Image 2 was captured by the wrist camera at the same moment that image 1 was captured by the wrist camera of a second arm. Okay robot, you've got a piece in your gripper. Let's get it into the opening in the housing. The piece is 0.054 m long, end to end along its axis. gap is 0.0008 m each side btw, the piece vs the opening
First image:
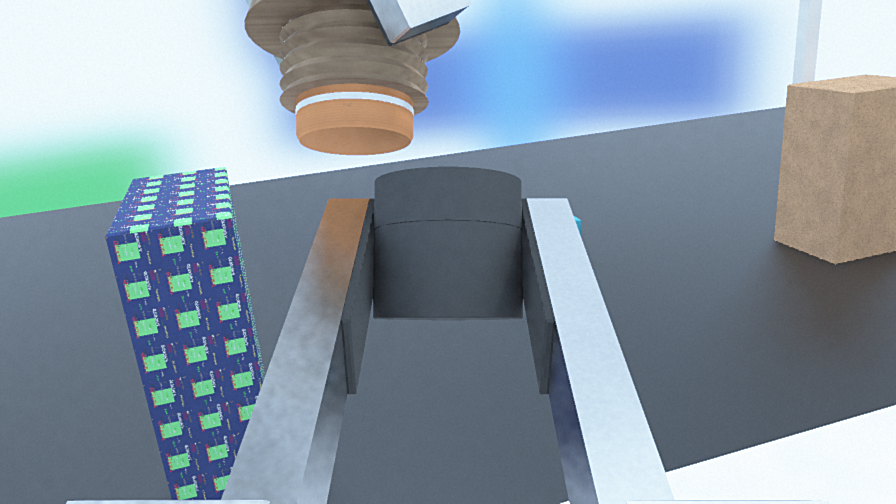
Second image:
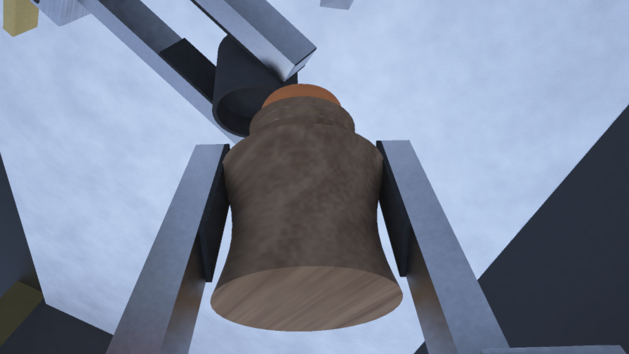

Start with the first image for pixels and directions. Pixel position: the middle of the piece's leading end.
(355, 142)
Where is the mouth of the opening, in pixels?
(448, 183)
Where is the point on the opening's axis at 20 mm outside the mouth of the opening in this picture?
(448, 74)
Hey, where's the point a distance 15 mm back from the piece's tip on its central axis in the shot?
(354, 65)
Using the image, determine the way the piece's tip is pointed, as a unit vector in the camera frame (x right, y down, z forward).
[0.02, 0.99, -0.10]
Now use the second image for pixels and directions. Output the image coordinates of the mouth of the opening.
(255, 113)
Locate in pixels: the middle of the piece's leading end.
(301, 110)
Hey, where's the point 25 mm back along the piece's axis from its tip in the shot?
(303, 188)
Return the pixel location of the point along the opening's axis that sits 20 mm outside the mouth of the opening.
(253, 169)
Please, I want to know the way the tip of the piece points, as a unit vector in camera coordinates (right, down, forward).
[-0.04, -0.84, 0.55]
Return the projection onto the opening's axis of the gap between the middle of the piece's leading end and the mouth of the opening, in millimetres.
9.3
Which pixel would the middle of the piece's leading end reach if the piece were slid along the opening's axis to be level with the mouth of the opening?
(301, 85)
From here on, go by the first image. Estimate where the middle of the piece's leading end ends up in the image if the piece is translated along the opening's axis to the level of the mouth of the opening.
(354, 190)
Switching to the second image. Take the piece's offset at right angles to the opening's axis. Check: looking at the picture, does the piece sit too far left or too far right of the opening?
Too far right
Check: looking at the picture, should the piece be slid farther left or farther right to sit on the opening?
Farther left
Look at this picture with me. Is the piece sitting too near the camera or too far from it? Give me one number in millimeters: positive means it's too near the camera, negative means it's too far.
+13.1 mm
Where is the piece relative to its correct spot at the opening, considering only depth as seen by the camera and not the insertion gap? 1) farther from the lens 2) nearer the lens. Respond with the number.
2
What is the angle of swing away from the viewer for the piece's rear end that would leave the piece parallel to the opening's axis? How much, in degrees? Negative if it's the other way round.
+1
